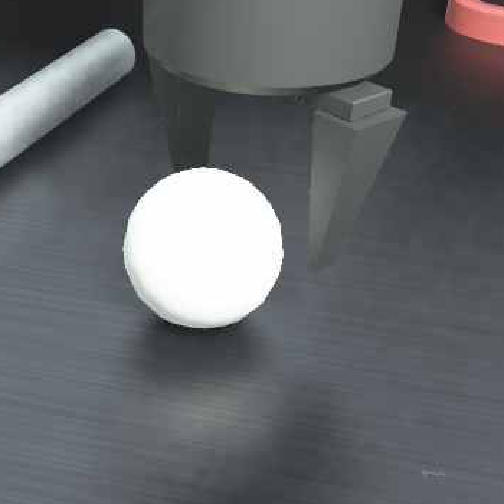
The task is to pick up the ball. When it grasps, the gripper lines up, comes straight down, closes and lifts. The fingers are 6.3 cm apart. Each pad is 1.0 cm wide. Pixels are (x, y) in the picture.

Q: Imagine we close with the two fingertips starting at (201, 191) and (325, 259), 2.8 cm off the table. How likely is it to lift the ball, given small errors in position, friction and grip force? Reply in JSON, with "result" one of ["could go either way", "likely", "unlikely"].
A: {"result": "unlikely"}
